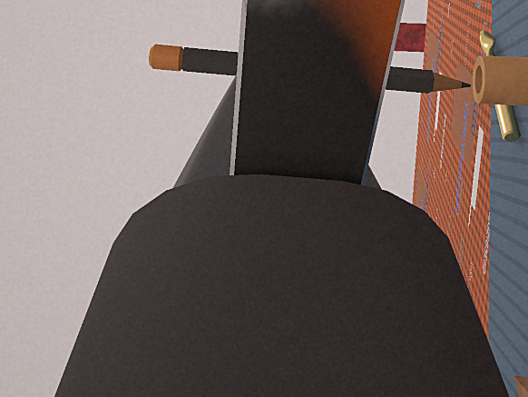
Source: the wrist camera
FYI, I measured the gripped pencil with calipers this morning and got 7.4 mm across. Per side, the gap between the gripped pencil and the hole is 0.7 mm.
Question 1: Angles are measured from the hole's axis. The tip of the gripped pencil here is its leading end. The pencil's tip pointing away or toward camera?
away

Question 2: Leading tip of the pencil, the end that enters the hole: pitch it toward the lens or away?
Toward the lens

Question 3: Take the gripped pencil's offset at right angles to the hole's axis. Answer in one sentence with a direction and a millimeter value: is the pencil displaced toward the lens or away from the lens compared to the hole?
It is displaced 5 mm toward the lens.

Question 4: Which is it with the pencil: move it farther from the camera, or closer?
Move it farther from the camera, 5 mm.

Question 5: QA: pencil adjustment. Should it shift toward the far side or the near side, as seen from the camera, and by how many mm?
Far side, 5 mm

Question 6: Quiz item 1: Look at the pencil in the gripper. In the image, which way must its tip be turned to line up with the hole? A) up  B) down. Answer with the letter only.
A

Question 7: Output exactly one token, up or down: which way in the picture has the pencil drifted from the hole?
down

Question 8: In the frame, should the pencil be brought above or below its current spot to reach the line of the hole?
Above
